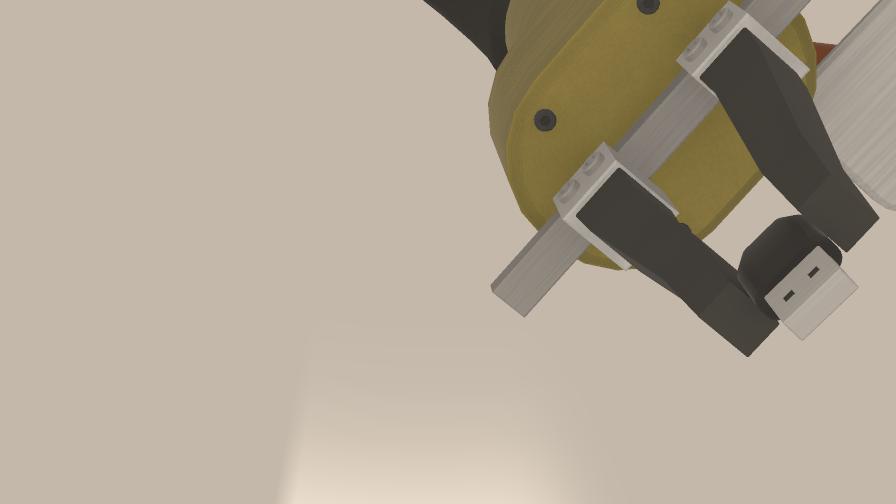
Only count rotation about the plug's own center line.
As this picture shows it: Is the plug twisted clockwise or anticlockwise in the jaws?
clockwise
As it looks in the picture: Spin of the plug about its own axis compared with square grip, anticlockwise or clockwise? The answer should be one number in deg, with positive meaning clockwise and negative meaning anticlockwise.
3
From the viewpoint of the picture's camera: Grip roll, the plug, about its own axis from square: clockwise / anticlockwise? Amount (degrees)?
clockwise, 3 degrees
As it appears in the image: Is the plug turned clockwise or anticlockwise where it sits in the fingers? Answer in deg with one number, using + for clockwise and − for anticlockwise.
3
